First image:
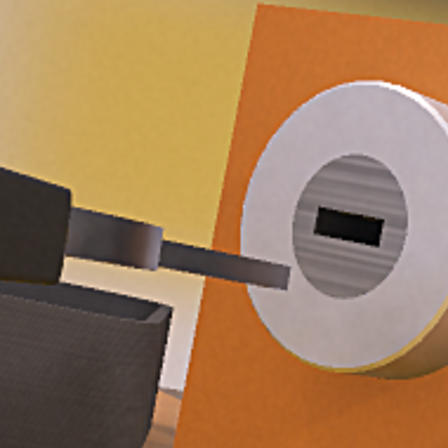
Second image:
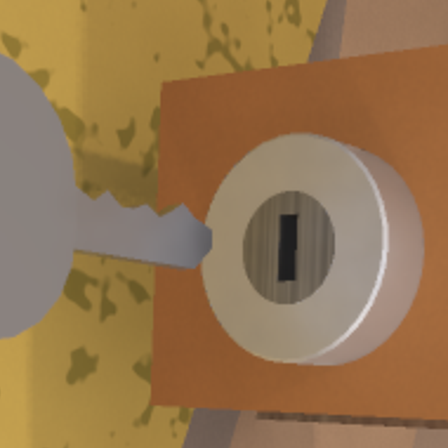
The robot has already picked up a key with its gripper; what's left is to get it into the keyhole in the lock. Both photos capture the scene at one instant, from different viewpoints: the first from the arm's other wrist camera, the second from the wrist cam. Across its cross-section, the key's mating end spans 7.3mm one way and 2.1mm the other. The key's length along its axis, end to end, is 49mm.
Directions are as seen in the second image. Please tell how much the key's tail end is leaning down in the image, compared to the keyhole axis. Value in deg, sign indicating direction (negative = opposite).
0.0

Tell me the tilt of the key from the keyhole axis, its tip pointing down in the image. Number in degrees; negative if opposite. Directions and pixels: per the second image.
0.0

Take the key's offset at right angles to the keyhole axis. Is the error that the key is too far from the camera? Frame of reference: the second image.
Yes

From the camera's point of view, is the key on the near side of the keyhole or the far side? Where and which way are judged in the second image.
The far side.

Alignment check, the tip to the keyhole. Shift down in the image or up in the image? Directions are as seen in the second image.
up

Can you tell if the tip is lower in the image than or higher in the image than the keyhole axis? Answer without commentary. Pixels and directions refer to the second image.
lower

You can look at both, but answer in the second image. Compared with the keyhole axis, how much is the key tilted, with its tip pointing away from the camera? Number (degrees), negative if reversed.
0.0

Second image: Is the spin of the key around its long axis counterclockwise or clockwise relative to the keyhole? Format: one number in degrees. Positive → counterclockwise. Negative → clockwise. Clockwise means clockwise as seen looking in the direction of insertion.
2.6

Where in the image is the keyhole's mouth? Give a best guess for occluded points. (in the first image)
(348, 226)

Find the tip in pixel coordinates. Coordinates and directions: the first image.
(278, 277)

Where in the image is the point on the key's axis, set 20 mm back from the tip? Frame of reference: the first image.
(116, 245)

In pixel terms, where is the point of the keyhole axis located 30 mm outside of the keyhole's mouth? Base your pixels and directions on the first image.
(114, 166)

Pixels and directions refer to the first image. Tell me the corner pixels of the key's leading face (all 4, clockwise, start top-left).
(271, 264), (290, 267), (286, 291), (267, 287)

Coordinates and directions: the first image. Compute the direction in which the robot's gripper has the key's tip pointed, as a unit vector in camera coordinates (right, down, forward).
[0.54, 0.00, 0.84]

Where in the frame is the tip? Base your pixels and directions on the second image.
(204, 239)

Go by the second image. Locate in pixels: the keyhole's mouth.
(287, 247)

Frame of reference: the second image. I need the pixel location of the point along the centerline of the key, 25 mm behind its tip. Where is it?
(41, 208)

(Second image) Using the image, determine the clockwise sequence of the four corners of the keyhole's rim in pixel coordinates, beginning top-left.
(280, 214), (298, 213), (295, 281), (277, 281)

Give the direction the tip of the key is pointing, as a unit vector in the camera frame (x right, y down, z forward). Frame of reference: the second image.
[0.54, 0.00, 0.84]

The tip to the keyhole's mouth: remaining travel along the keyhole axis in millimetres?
8.2 mm

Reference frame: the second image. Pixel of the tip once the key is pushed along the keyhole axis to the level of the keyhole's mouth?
(248, 248)

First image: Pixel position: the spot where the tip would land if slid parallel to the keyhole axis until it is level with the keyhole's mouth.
(335, 289)
